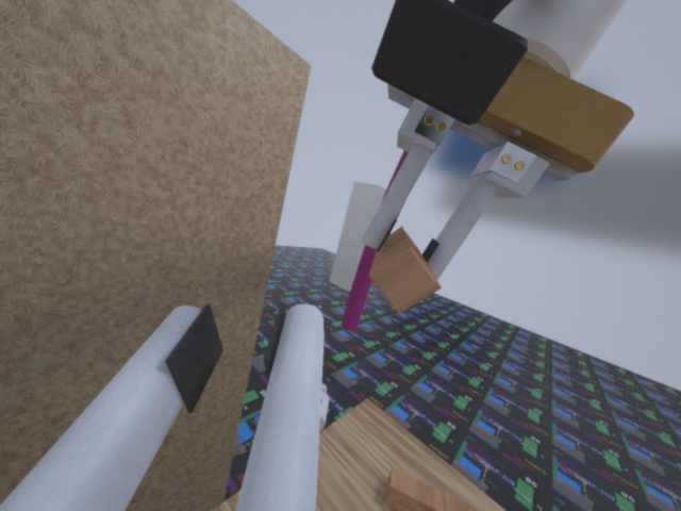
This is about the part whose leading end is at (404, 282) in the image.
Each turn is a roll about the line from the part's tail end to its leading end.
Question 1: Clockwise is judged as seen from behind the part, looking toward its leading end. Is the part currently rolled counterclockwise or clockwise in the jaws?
Counterclockwise
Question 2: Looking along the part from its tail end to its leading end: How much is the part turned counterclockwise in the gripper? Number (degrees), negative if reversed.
24
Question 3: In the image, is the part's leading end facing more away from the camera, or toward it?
Toward
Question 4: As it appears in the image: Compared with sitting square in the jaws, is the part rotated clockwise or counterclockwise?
Clockwise
